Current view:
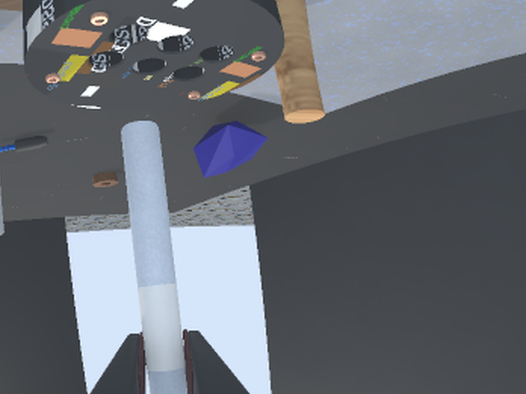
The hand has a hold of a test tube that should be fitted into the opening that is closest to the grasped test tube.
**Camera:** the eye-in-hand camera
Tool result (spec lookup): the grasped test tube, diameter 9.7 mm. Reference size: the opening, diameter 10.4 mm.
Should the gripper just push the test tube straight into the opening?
Yes. It's lined up and straight, so guide it straight in.
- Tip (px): [139, 126]
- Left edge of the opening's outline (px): [111, 38]
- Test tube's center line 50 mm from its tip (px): [160, 318]
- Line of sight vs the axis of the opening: 57.9°
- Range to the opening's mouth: 13.5 cm
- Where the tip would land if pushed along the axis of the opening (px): [129, 36]
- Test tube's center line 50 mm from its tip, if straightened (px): [162, 318]
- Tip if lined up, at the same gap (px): [140, 126]
